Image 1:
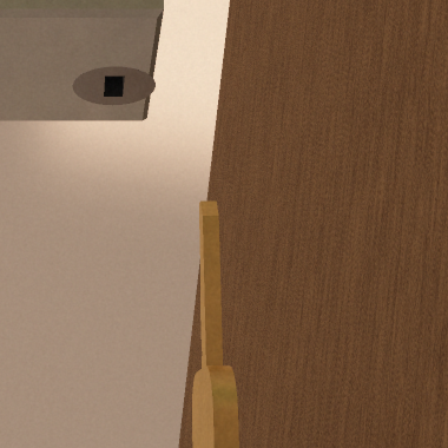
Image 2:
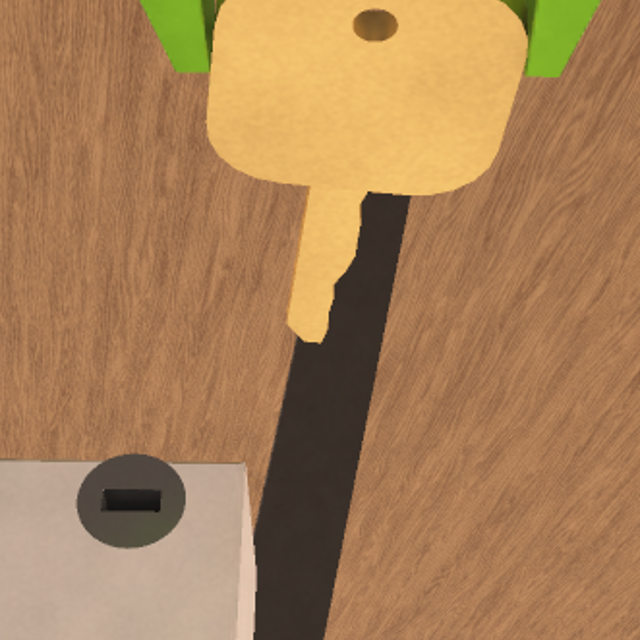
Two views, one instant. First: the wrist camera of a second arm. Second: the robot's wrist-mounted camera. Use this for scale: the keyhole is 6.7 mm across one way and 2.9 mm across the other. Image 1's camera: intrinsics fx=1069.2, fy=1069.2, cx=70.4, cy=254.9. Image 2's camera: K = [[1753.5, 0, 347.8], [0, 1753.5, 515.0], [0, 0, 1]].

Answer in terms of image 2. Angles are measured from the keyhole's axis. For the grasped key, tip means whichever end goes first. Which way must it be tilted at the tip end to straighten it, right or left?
right
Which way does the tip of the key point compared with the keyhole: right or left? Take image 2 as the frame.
Left
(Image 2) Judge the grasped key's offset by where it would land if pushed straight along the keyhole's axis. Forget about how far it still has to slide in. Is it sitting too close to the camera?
No
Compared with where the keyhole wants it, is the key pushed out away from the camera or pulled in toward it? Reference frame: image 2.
Pushed out
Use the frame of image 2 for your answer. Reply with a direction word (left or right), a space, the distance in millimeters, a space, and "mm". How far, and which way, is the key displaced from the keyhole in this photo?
right 23 mm
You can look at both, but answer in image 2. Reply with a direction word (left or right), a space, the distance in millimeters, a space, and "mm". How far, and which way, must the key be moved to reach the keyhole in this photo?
left 23 mm
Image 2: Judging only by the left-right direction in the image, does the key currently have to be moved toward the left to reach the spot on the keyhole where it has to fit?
Yes
